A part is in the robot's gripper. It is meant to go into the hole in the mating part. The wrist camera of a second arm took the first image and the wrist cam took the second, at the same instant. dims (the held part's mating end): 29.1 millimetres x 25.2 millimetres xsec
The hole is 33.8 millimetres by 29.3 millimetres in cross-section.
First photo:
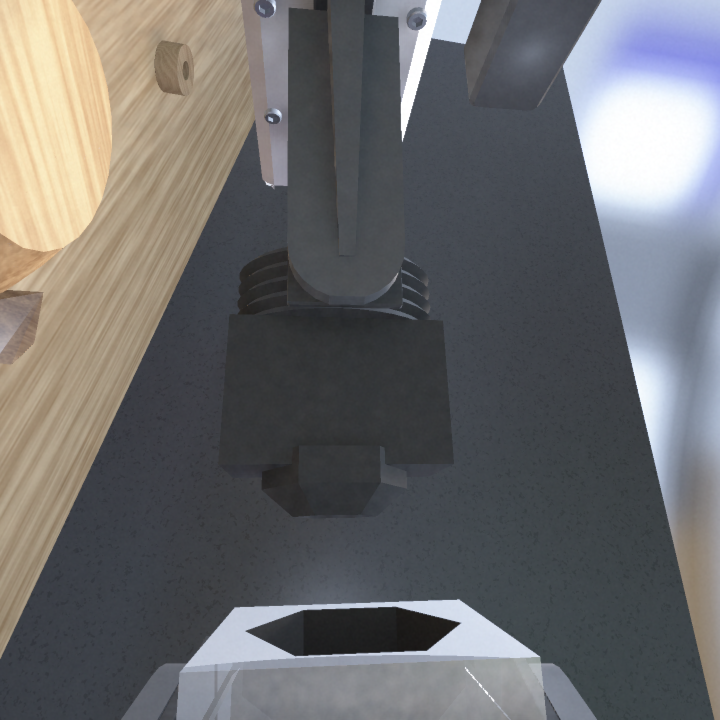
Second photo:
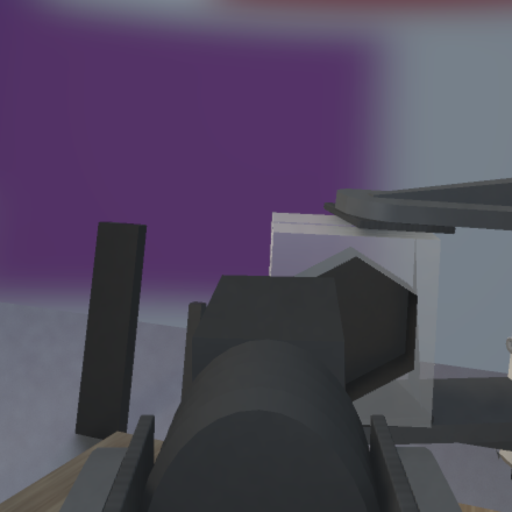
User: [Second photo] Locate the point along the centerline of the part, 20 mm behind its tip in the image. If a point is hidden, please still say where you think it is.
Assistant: x=273, y=425

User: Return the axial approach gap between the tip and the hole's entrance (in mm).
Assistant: 16.0

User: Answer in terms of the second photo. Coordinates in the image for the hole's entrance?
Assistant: x=352, y=330

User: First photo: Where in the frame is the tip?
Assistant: x=335, y=516

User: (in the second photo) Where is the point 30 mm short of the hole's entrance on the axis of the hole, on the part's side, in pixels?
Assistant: x=376, y=397

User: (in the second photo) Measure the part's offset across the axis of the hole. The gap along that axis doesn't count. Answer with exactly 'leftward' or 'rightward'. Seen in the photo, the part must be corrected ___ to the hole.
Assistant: rightward

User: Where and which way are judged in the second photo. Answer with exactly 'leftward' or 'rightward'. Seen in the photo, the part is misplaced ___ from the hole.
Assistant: leftward

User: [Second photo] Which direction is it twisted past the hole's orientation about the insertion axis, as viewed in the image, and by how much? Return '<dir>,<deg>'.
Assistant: counterclockwise,2

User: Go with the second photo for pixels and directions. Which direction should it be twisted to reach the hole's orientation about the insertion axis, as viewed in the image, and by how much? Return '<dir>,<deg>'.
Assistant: clockwise,2

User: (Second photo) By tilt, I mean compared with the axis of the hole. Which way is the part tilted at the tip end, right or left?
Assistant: Right

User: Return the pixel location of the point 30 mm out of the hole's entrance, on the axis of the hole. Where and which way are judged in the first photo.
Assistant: x=351, y=433

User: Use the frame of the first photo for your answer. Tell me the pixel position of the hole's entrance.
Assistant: x=354, y=626

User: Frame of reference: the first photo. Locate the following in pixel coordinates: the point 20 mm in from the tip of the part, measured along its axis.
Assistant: x=335, y=416

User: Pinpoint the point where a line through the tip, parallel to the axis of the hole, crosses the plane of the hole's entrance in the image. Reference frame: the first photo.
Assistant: x=335, y=606

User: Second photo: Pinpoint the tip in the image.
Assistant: x=278, y=370

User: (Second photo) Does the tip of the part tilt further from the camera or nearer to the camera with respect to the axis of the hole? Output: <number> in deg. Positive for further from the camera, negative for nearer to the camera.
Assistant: 1

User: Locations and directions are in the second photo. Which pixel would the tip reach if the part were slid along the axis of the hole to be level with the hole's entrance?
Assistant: x=277, y=337

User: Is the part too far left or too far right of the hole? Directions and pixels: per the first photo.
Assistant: left

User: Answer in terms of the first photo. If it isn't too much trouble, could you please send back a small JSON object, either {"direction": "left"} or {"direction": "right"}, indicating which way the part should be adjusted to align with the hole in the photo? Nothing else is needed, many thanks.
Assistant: {"direction": "right"}

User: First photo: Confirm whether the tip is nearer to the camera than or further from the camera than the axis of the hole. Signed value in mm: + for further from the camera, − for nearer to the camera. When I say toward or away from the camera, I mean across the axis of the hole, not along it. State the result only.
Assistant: 17.0

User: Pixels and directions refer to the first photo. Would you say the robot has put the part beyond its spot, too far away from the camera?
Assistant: Yes
